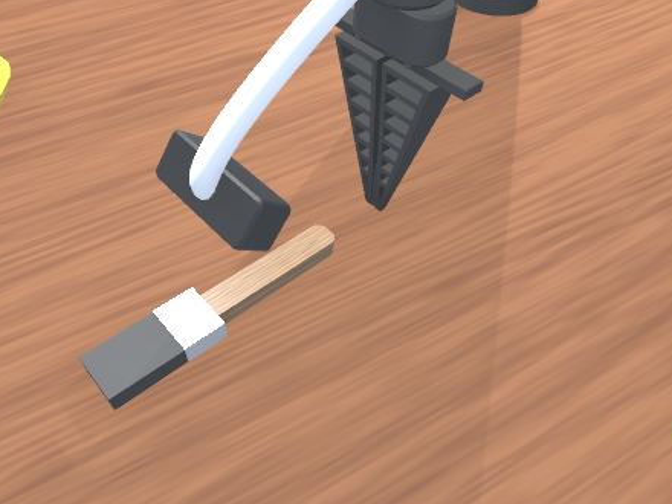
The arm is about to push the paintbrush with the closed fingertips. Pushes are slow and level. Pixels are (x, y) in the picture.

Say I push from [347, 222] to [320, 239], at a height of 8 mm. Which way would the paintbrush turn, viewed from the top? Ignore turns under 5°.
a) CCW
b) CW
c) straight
c
